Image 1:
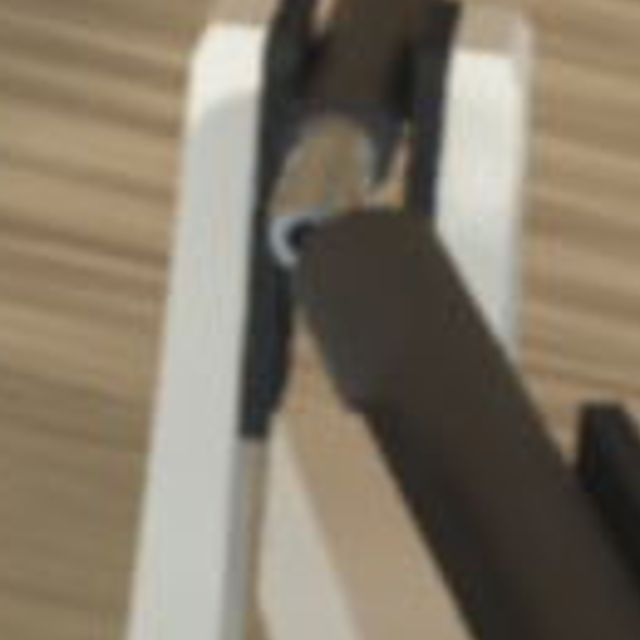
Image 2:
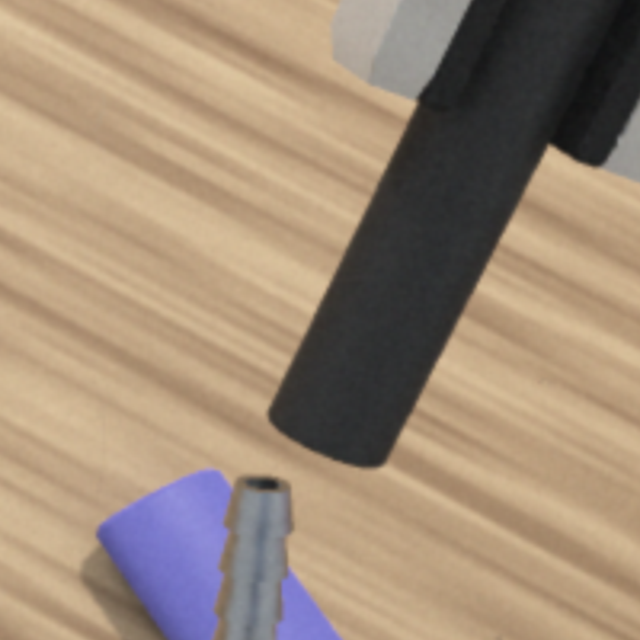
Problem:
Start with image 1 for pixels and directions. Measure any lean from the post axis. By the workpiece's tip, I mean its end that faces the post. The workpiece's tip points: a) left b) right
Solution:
a
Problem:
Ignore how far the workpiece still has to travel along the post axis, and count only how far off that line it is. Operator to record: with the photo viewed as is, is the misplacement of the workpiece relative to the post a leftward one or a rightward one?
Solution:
Rightward
